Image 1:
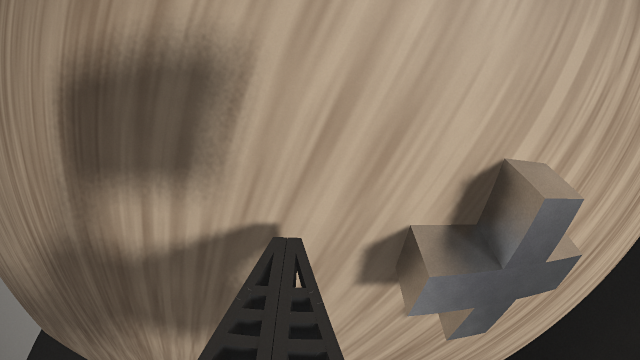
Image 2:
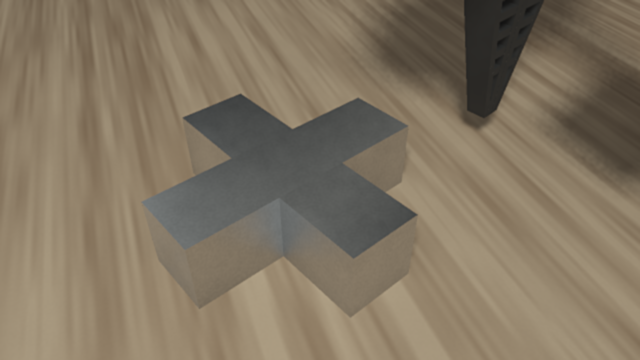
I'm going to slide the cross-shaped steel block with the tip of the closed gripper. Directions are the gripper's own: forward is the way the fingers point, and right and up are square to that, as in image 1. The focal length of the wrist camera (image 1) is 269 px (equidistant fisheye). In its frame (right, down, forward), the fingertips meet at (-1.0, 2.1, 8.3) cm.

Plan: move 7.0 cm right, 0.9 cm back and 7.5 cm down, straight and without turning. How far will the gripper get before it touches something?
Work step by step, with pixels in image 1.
Path of the gripper's tip: (287, 246) to (429, 350)
Height above the table: 1.3 cm to 2.2 cm
Nothing is in the way.
Answer: All the way
